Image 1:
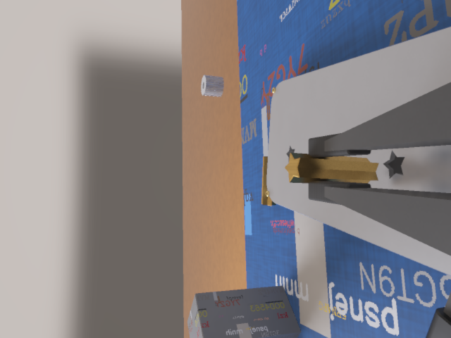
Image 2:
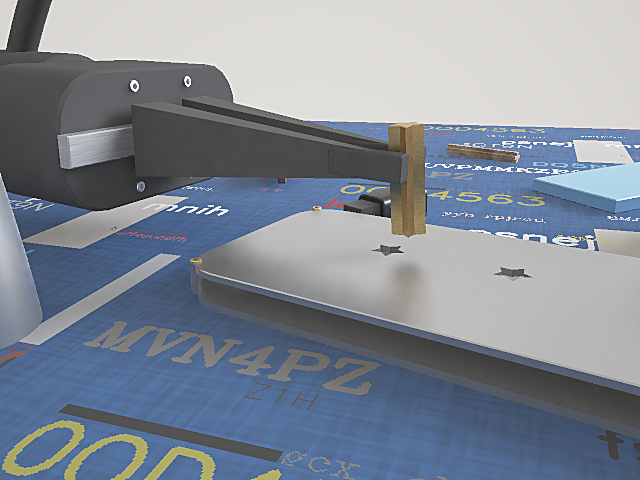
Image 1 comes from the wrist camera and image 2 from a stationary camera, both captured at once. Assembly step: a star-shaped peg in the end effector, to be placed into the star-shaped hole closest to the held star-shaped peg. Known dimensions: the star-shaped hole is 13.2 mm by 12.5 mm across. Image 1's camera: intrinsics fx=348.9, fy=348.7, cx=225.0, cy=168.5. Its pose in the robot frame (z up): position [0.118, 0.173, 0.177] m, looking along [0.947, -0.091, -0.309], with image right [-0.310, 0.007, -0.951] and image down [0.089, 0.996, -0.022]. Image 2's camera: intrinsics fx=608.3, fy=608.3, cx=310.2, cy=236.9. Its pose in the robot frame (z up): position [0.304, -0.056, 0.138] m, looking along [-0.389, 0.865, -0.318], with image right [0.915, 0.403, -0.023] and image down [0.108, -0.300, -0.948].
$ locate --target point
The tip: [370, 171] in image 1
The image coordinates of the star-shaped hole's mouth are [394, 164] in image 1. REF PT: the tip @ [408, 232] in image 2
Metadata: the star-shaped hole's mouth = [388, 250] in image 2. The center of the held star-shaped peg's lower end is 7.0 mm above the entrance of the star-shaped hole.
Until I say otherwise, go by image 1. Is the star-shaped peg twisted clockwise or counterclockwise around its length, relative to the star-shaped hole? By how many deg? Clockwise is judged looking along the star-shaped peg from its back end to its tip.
counterclockwise, 5.1°

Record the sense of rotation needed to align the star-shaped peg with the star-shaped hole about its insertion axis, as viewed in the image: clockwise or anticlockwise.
clockwise

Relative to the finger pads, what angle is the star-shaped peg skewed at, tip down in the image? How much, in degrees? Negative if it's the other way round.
2.6
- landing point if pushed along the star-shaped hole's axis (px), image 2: [408, 250]

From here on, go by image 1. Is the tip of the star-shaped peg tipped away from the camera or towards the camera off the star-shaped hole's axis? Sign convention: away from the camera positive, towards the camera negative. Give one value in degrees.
2.6
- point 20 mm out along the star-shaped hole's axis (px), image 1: [356, 163]
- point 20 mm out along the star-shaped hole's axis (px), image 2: [389, 199]

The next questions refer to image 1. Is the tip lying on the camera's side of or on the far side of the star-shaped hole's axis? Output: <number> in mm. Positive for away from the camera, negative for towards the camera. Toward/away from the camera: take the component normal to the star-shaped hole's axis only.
7
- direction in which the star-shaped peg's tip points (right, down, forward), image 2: [0.07, 0.95, 0.32]
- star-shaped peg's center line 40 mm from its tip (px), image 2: [406, 127]
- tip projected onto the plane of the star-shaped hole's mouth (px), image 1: [382, 172]
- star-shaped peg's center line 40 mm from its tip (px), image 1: [294, 167]
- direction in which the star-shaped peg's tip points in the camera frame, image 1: [0.93, 0.05, 0.35]

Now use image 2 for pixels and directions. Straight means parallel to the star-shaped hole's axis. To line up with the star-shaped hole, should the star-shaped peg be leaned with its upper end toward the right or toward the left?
Its upper end should be leaned toward the right.
